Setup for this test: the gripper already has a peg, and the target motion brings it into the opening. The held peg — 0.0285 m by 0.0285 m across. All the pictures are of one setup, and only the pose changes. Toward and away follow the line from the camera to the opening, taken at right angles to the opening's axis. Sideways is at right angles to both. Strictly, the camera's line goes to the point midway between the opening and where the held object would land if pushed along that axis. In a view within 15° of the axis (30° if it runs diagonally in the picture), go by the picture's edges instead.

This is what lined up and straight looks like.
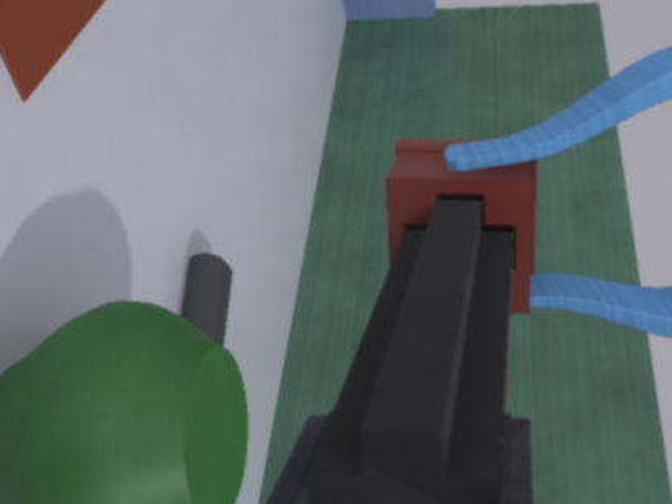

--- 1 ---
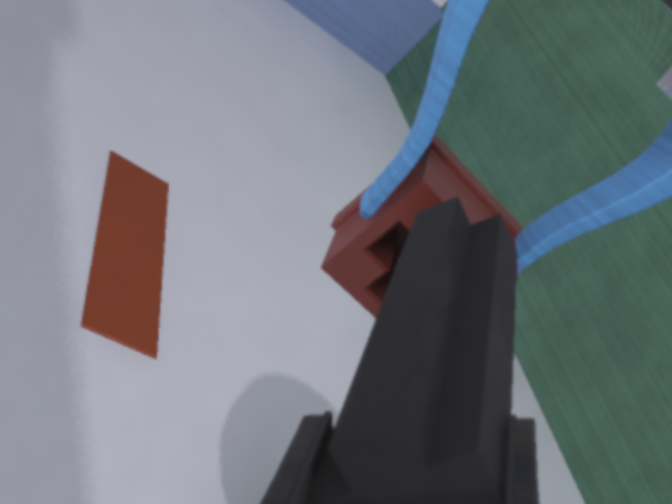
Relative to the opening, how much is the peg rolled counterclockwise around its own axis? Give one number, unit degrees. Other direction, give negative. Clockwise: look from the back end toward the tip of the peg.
-19
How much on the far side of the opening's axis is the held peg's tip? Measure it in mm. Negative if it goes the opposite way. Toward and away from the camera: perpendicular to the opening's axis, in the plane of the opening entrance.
-10
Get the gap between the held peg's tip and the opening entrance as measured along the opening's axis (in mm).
5 mm

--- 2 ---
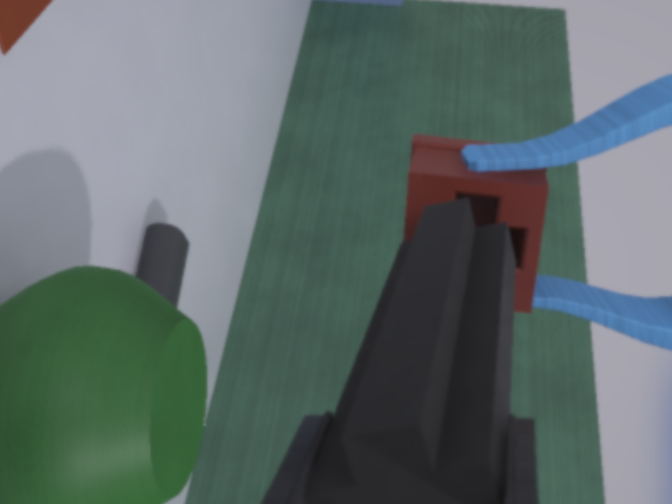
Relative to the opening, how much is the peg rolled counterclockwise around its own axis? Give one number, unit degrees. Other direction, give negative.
19
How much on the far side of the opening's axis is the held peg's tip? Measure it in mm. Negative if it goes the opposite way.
-2
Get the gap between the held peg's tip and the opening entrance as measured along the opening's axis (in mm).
12 mm

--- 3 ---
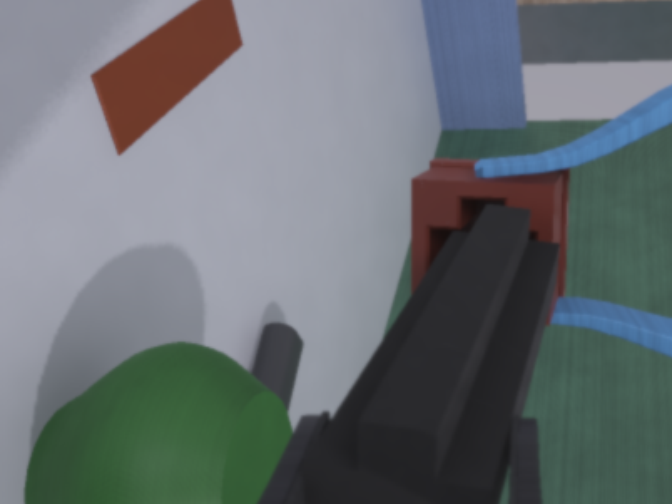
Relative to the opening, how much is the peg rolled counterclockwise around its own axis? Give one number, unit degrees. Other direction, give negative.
-4
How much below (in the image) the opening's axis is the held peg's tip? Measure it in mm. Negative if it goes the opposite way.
1
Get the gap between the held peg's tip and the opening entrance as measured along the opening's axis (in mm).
2 mm

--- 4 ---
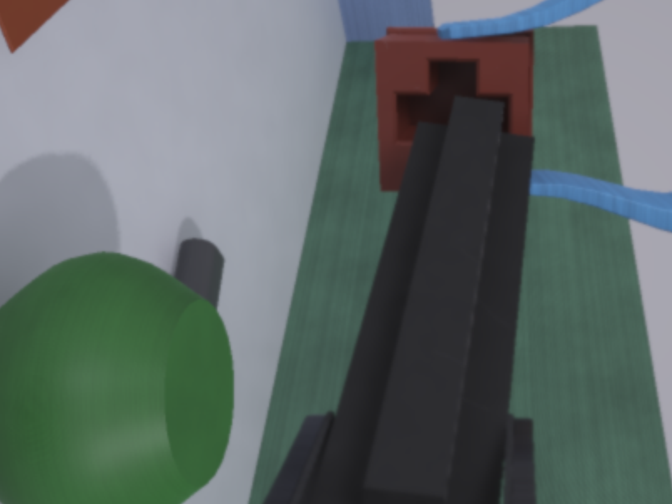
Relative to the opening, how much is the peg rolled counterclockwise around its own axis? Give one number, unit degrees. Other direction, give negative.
-6
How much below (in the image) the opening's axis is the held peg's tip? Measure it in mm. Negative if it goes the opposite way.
6
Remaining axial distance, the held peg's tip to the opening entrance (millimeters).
Hard to tell from nearly end-on: probably 1 to 25 mm. A look from the side would settle it.

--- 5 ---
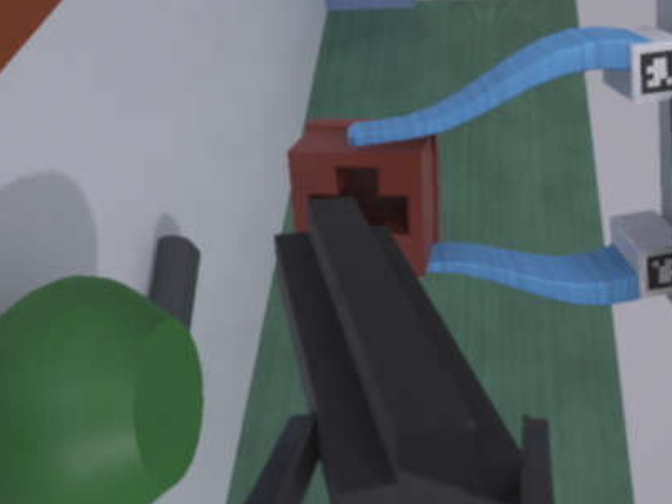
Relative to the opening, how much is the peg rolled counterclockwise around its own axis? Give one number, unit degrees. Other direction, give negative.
-1
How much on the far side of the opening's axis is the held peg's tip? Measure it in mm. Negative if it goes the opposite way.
-1
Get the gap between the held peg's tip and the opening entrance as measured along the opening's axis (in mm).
33 mm

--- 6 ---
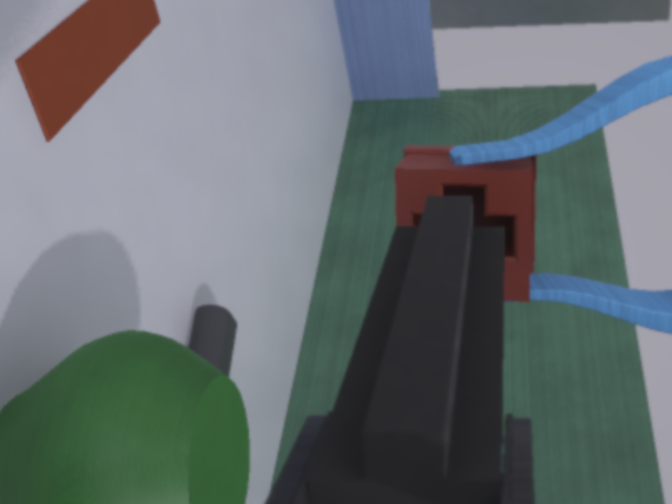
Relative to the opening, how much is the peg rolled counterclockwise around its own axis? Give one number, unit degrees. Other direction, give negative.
0
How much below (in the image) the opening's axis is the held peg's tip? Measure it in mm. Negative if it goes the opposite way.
-1
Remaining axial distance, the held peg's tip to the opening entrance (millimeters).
Hard to tell from nearly end-on: probably 8 to 34 mm. A look from the side would settle it.

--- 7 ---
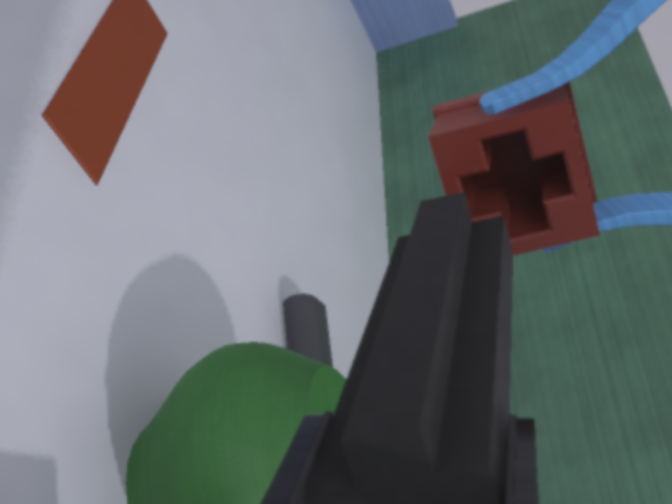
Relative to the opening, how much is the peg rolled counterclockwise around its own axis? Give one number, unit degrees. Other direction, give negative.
-2
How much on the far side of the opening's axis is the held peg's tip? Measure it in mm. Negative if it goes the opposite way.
15
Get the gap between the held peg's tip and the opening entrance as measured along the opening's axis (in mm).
11 mm
